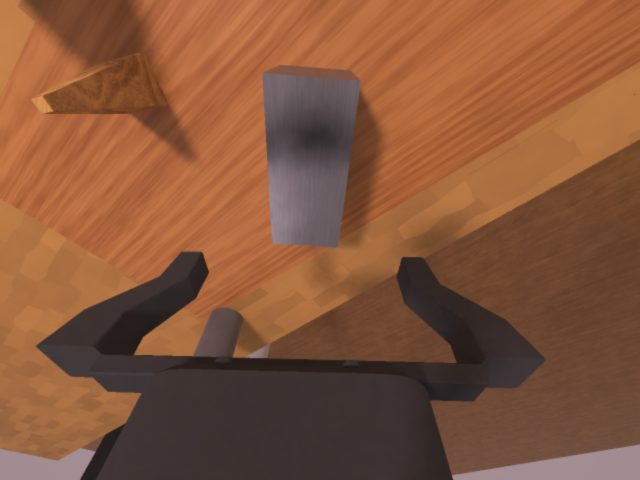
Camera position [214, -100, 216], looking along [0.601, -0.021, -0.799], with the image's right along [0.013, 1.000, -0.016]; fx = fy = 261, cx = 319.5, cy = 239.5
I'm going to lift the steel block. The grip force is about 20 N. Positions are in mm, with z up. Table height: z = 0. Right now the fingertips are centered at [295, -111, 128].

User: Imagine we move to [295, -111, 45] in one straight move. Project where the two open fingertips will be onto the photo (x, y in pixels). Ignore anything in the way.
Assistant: [248, 184] and [372, 187]

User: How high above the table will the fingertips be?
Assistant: 45 mm

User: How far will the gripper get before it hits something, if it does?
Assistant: All the way
